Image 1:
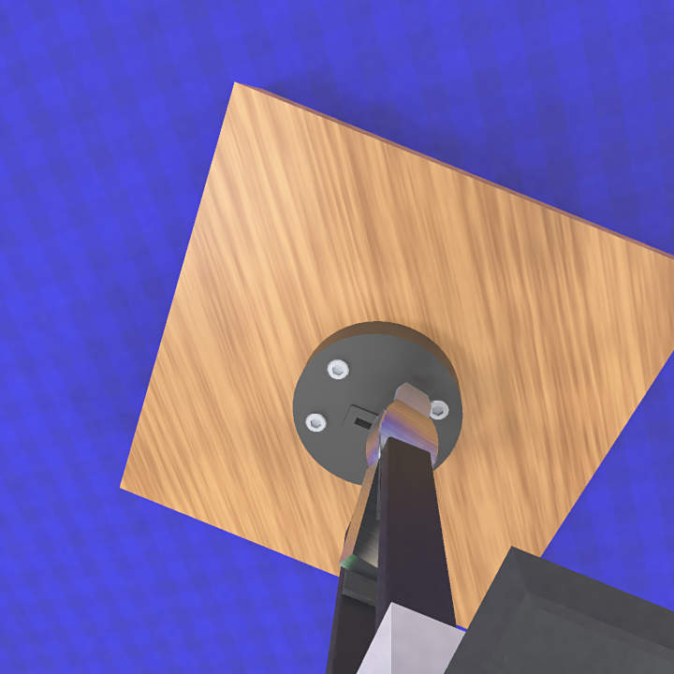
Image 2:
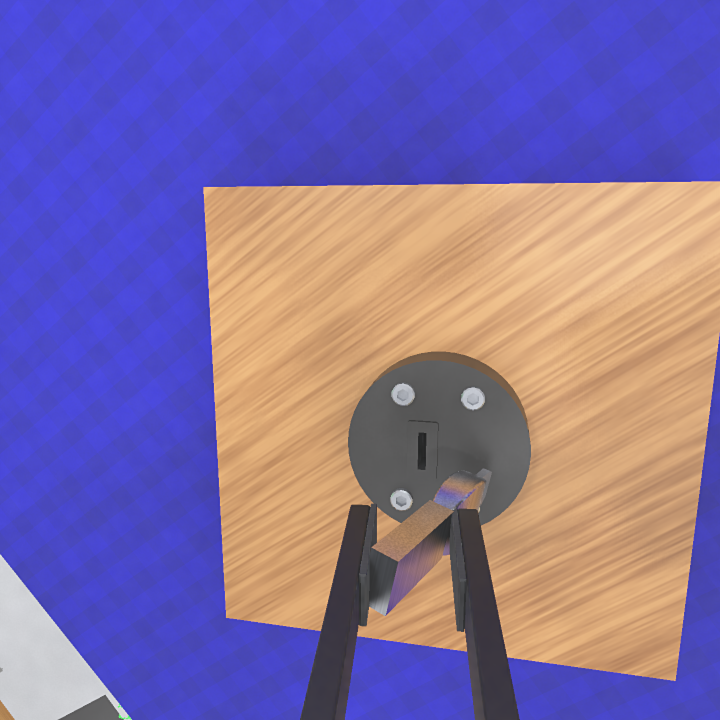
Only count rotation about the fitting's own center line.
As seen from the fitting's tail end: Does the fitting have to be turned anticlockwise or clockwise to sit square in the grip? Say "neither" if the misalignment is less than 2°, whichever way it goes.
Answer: anticlockwise
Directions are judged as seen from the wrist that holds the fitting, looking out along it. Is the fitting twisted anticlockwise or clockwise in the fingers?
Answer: clockwise
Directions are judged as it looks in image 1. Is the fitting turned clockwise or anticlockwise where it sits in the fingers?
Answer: clockwise
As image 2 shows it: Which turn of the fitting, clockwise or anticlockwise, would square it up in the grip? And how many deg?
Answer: 12° anticlockwise
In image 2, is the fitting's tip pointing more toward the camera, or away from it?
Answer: away
